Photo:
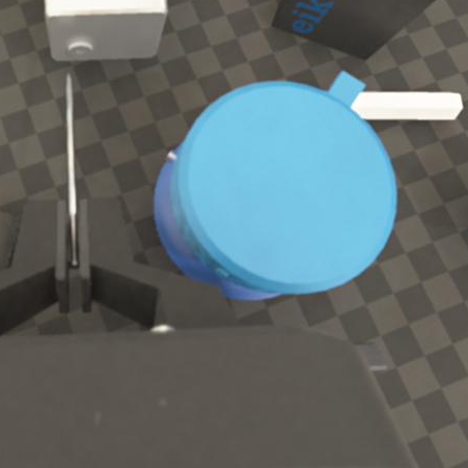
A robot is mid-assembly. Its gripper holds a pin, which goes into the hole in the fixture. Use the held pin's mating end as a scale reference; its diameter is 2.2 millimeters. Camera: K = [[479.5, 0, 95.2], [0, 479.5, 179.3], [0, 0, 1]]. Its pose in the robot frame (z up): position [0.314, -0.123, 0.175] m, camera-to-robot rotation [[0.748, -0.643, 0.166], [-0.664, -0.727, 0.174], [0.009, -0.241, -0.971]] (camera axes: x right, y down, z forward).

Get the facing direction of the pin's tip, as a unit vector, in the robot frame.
[0.61, 0.77, -0.20]
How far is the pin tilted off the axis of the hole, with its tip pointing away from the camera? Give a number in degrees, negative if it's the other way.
11
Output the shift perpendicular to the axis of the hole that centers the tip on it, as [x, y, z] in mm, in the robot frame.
[3.4, -2.7, 0.0]
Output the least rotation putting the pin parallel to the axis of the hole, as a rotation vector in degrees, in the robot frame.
[9, -7, 0]
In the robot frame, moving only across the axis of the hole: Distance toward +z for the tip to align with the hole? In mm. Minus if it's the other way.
0.0
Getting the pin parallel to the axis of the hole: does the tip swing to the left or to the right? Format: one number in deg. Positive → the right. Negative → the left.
0
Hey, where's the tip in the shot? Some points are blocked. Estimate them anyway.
[68, 73]
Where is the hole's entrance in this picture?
[80, 51]
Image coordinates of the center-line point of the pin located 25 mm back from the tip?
[70, 138]
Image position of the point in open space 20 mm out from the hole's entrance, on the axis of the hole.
[82, 106]
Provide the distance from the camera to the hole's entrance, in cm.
16.9 cm
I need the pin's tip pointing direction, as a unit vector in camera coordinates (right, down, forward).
[-0.05, -0.90, 0.43]
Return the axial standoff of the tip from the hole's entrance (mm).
8.0
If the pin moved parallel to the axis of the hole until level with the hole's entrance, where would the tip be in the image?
[67, 52]
